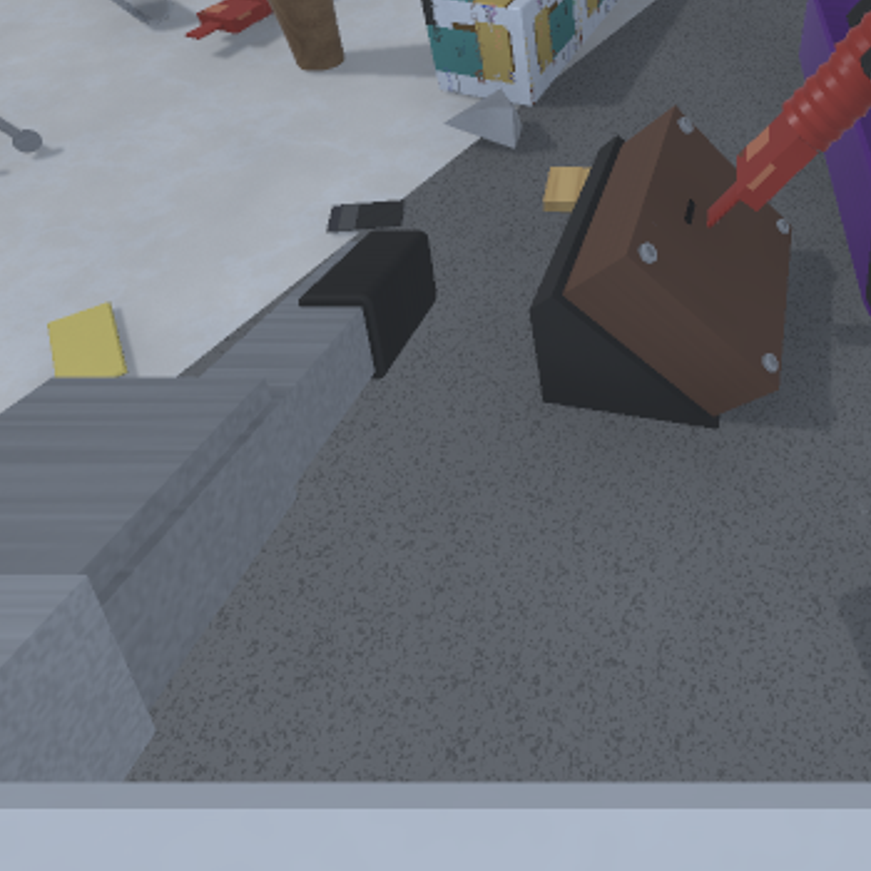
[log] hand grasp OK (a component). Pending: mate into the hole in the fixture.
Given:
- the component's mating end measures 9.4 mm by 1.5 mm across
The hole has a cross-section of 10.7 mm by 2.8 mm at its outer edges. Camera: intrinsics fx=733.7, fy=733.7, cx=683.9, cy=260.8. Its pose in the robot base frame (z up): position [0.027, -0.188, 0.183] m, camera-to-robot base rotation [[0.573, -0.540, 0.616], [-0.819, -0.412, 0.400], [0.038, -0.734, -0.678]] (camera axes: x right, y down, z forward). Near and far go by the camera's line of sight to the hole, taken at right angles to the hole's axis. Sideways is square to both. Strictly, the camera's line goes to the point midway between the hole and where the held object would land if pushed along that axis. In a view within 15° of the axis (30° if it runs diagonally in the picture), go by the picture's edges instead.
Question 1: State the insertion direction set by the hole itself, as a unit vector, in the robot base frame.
[-0.31, 0.64, -0.71]
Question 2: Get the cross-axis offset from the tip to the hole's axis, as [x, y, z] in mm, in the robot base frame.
[-1.9, 3.2, 3.7]
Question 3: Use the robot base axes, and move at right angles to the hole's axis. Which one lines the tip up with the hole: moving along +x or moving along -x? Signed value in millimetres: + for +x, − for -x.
-1.9
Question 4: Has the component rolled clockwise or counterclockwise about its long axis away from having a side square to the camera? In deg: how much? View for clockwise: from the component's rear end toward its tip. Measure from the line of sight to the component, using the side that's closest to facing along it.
Hard to tell from this view: probably between 15 degrees counterclockwise and 51 degrees counterclockwise. A closer look or another angle would help.
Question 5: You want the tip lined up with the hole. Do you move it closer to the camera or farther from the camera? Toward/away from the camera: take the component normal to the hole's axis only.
closer
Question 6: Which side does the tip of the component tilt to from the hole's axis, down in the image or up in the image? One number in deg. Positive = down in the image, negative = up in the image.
11
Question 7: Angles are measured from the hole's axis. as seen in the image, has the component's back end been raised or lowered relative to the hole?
it's been raised.
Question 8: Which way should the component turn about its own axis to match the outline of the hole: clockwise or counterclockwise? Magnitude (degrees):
Unclear from this view: probably between 18 degrees clockwise and 17 degrees counterclockwise. I'd look again from closer, or from another side.
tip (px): (709, 218)
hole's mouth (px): (690, 211)
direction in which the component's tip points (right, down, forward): [-0.63, 0.59, 0.51]
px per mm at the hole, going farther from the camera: 1.8
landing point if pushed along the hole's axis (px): (702, 222)
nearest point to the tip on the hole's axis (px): (697, 207)
